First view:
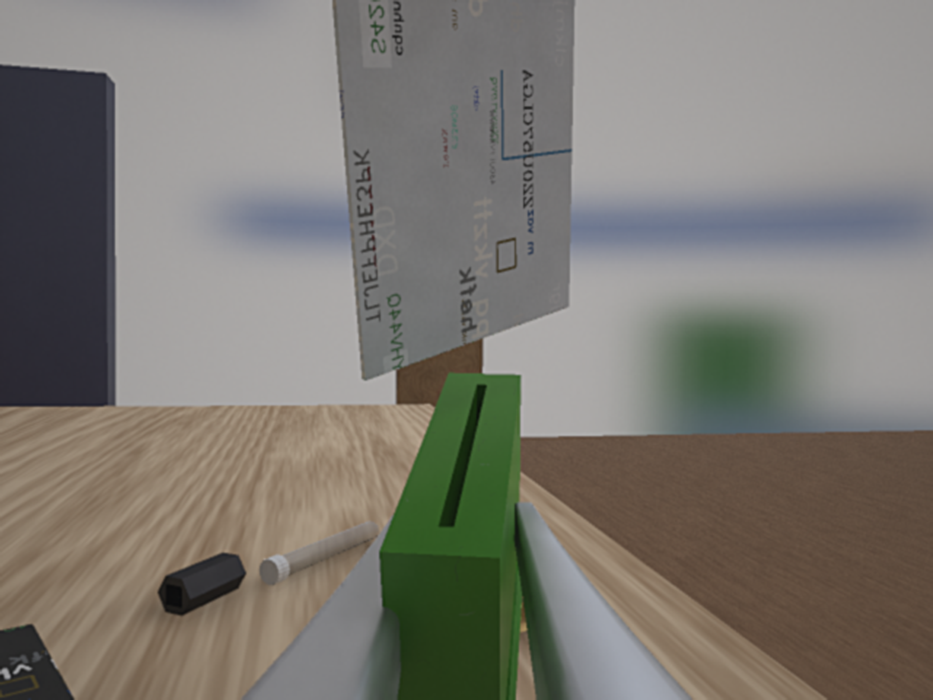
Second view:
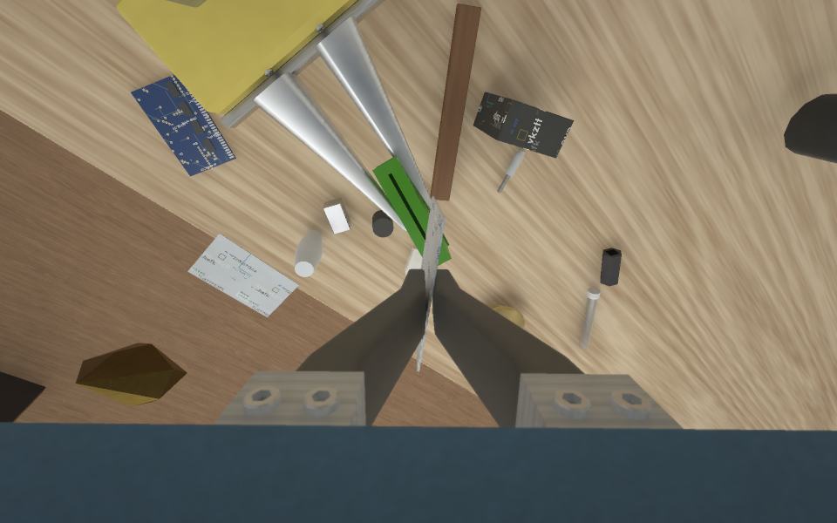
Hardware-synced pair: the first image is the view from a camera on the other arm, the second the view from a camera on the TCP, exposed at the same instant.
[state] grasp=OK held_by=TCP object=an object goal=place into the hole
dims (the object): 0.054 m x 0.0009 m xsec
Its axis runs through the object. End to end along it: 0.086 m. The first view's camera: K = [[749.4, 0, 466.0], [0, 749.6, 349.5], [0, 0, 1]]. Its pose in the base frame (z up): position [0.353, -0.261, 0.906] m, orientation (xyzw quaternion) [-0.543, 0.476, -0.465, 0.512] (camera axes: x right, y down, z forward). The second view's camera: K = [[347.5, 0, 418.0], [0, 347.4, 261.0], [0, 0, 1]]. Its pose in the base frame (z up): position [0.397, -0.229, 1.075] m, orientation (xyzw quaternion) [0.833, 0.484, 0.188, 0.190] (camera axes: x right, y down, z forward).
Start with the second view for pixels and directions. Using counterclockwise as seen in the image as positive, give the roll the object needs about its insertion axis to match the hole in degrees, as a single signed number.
38
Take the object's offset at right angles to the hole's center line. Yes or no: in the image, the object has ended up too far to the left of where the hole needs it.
No
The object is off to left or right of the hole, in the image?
Right
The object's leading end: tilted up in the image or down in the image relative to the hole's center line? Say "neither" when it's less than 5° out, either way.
neither
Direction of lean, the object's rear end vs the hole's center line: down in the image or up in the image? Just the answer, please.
up
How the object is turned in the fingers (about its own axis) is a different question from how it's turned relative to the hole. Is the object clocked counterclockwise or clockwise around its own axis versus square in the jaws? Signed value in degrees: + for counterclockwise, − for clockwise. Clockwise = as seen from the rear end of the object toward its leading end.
-8
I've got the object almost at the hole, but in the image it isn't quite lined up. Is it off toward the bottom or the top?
bottom
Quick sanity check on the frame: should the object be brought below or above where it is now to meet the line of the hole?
Above
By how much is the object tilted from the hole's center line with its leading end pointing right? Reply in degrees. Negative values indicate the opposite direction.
0
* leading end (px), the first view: [479, 339]
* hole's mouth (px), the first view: [467, 441]
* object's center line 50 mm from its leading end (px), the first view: [472, 45]
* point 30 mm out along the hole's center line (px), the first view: [465, 266]
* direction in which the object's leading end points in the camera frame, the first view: [0.03, 0.94, 0.33]
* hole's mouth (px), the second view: [413, 216]
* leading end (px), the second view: [425, 244]
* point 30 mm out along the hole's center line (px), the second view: [412, 225]
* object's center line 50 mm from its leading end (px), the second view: [427, 268]
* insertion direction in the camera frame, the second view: [0.00, -0.29, 0.96]
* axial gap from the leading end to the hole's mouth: 13.5 mm
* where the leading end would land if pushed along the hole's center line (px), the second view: [424, 238]
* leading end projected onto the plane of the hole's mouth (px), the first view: [479, 407]
